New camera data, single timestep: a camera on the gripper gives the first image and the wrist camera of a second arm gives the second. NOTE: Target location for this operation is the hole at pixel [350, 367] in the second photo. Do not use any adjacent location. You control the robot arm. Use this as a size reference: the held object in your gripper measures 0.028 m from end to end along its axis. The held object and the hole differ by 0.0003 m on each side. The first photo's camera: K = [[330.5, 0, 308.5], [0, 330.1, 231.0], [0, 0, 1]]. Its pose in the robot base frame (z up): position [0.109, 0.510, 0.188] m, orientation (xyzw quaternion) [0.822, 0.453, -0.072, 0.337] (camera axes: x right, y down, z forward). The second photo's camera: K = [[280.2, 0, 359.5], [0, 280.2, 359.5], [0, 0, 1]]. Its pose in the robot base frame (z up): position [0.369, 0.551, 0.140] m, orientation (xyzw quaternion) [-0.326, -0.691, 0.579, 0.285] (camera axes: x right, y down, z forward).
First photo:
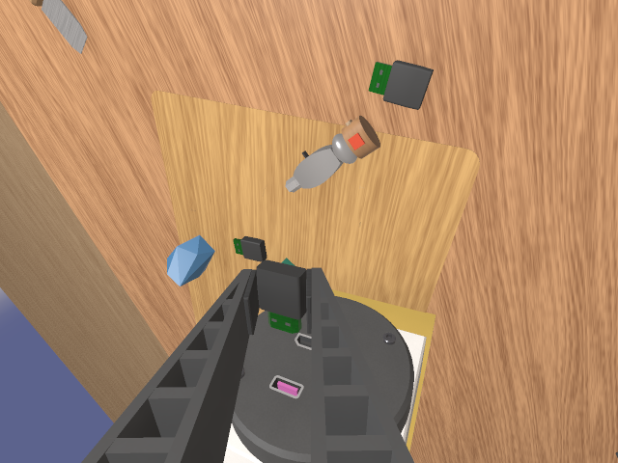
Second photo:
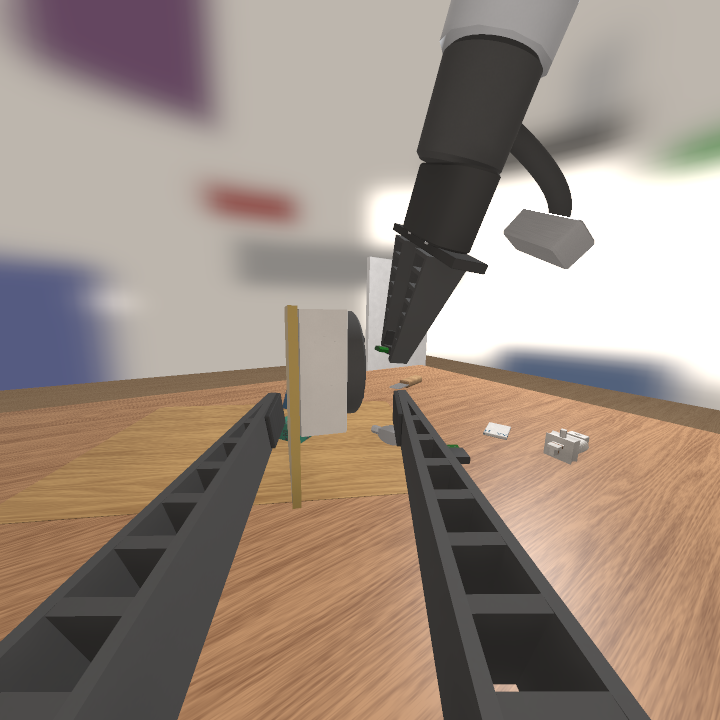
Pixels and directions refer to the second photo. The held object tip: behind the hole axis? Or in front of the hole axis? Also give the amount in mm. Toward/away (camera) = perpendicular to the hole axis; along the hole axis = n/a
0.0 mm
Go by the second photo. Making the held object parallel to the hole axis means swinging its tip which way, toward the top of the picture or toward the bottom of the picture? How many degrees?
Down, 8°
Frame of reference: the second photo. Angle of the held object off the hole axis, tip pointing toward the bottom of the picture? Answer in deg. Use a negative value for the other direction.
-8
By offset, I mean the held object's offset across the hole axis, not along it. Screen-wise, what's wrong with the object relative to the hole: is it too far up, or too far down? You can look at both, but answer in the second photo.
It's too far up on the screen.
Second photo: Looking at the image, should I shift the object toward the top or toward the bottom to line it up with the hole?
Shift it toward the bottom of the image.
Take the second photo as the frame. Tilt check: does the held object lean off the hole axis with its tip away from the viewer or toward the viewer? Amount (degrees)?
Toward, 1°
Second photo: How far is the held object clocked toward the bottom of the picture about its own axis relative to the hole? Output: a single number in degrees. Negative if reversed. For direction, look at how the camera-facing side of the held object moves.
+1
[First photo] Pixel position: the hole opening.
(310, 343)
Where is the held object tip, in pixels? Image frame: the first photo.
(283, 327)
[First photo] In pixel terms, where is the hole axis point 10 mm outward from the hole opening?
(309, 328)
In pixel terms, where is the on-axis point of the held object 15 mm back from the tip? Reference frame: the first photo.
(282, 296)
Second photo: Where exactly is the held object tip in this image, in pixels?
(377, 348)
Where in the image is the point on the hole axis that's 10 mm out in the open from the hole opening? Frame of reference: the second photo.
(360, 366)
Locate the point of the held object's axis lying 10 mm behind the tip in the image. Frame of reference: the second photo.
(387, 349)
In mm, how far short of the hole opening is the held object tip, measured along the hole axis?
26.0 mm
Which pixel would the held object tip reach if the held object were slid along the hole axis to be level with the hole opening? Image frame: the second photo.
(349, 348)
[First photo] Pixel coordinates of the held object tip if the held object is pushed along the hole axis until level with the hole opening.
(290, 368)
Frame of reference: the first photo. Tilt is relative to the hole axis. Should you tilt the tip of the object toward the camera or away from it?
away
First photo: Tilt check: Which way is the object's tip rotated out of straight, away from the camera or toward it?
The tip is rotated 7° toward the camera.
